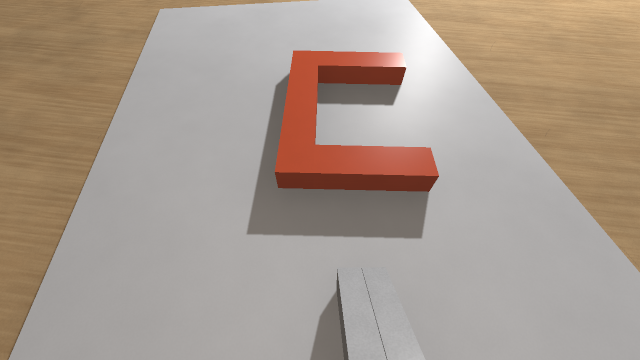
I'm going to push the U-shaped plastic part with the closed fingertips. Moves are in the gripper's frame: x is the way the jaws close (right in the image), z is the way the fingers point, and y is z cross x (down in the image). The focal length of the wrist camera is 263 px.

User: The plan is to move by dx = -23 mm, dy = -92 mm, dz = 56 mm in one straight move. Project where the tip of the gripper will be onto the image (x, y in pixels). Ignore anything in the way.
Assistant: (314, 84)

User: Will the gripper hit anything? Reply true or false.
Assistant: false

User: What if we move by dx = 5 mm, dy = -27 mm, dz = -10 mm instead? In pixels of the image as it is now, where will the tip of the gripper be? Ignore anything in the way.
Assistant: (379, 235)

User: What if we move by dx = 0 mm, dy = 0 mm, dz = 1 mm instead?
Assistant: (360, 276)
